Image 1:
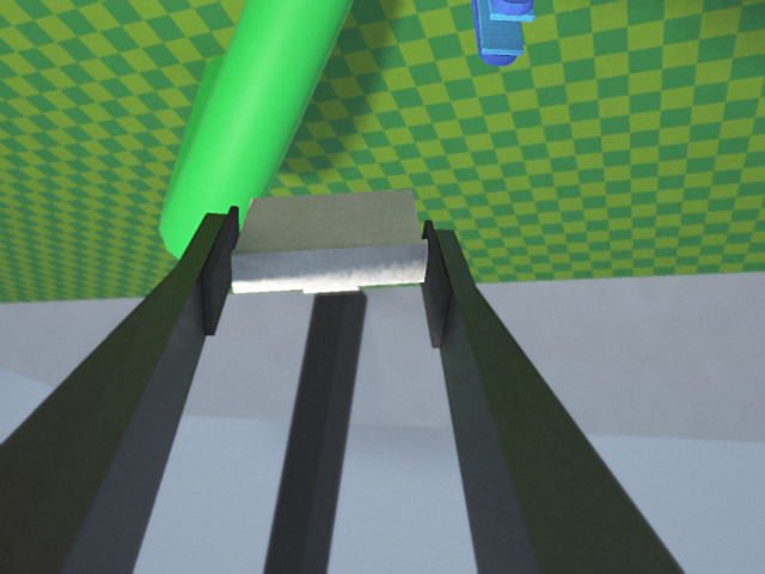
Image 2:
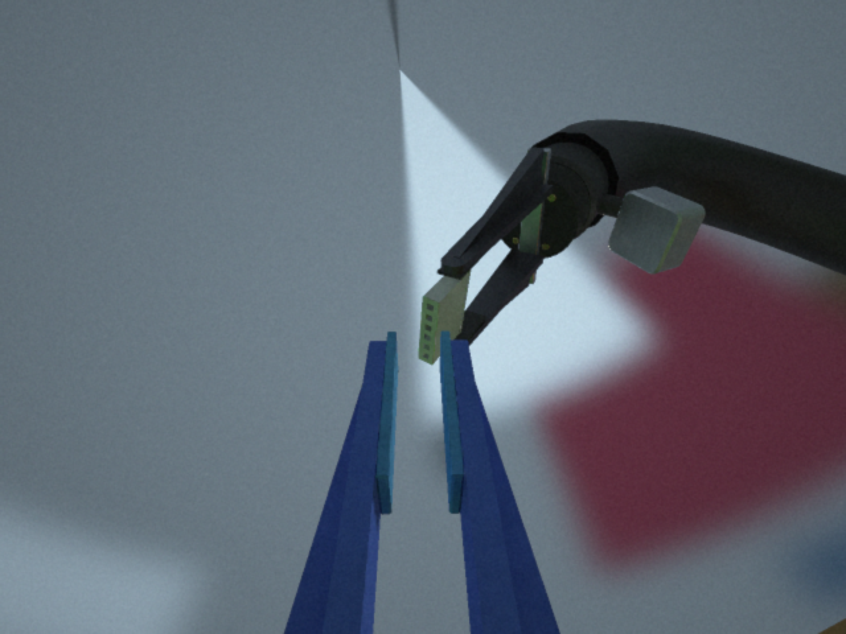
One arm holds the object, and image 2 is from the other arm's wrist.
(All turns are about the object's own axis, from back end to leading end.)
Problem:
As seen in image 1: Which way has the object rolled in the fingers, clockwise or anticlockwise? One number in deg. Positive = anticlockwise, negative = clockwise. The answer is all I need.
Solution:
8
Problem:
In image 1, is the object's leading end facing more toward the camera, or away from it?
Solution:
away
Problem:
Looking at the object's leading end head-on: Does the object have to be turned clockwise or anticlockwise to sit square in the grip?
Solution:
anticlockwise
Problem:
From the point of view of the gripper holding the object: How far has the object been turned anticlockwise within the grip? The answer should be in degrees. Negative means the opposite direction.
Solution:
8
